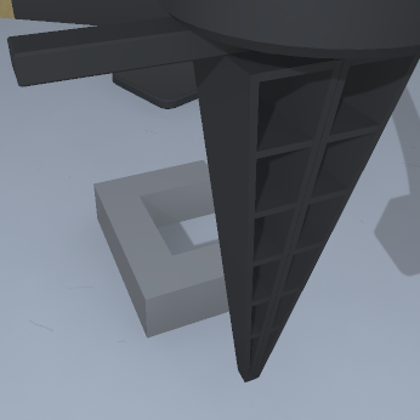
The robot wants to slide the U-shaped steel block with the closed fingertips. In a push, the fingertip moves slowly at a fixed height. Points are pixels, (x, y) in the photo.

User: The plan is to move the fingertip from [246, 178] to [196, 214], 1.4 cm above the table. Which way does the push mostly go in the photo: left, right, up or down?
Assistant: left

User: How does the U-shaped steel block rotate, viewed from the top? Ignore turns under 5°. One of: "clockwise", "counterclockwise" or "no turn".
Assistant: no turn
